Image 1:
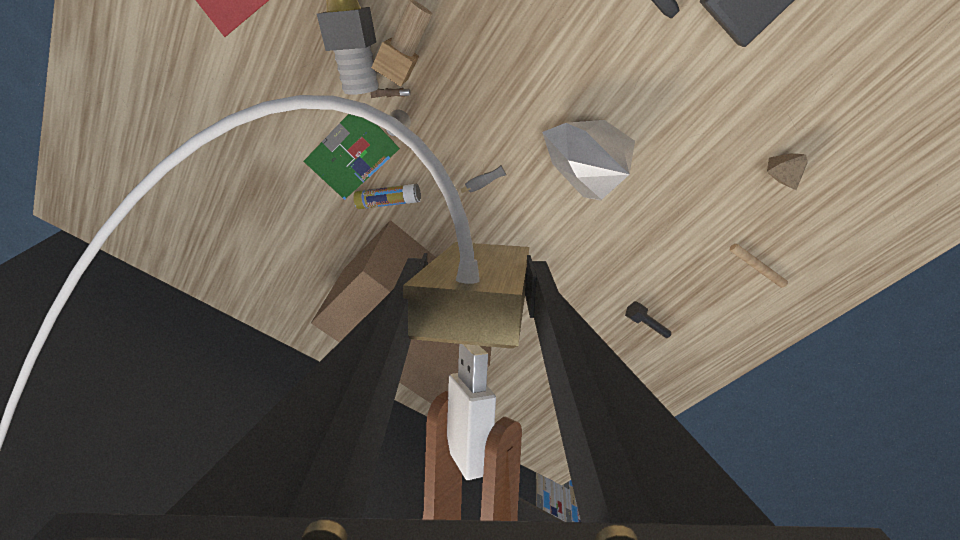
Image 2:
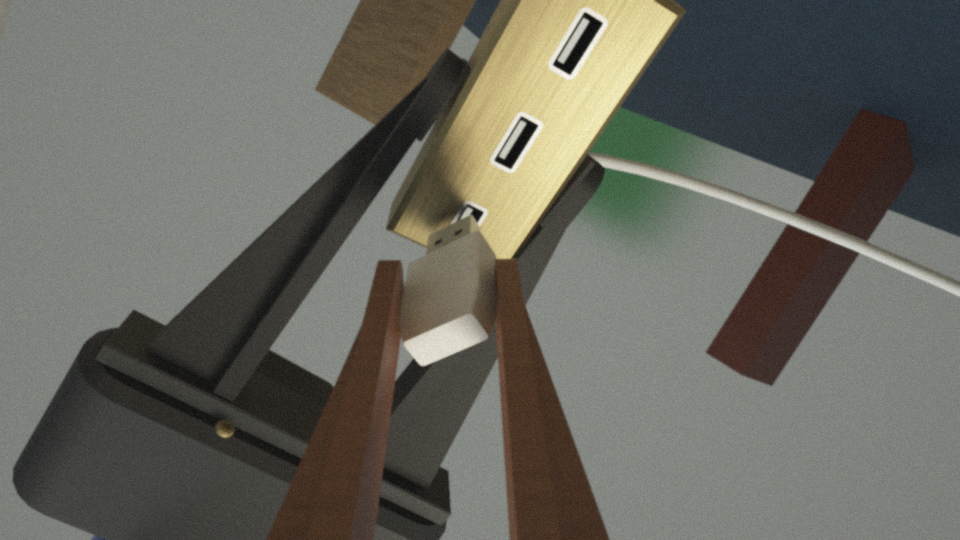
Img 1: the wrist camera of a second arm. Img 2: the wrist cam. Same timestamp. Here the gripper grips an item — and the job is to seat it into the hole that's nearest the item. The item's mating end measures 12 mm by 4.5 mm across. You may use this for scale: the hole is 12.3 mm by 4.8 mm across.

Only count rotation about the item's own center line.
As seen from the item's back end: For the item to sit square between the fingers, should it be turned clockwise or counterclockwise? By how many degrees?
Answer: 29° clockwise
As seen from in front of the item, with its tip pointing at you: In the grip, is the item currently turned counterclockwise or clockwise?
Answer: Clockwise
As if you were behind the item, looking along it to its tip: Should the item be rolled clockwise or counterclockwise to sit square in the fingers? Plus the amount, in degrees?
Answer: 29° clockwise
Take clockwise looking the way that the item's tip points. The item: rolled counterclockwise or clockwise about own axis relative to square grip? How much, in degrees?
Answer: 29° counterclockwise
